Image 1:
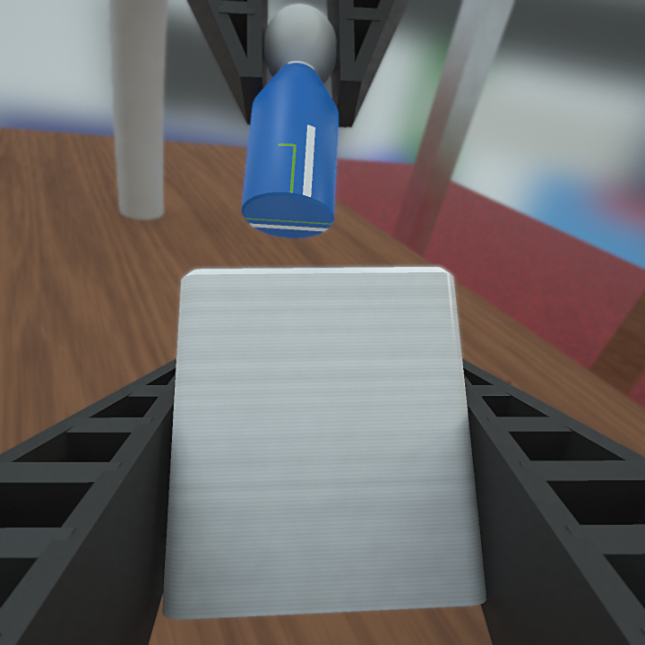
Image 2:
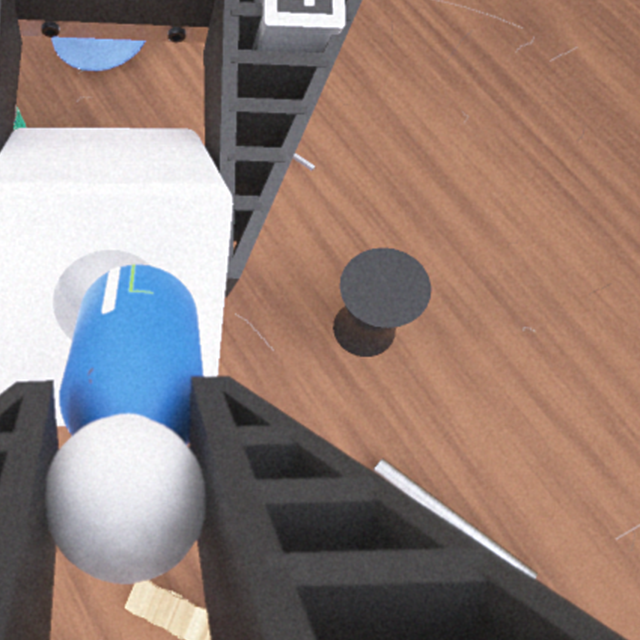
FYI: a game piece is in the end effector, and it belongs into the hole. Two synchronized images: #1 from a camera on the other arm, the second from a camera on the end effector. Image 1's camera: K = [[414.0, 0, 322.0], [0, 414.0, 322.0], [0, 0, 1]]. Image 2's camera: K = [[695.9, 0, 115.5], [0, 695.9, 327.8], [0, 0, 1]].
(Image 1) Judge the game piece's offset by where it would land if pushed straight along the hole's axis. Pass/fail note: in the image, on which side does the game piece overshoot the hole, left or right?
Left

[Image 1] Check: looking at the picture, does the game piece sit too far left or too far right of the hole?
Too far left

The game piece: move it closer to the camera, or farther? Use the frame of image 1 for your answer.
Farther

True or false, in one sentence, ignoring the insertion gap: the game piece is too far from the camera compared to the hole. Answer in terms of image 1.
False, it is not too far from the camera.

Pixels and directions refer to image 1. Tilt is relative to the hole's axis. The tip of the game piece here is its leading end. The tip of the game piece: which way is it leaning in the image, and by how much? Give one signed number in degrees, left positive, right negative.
4°
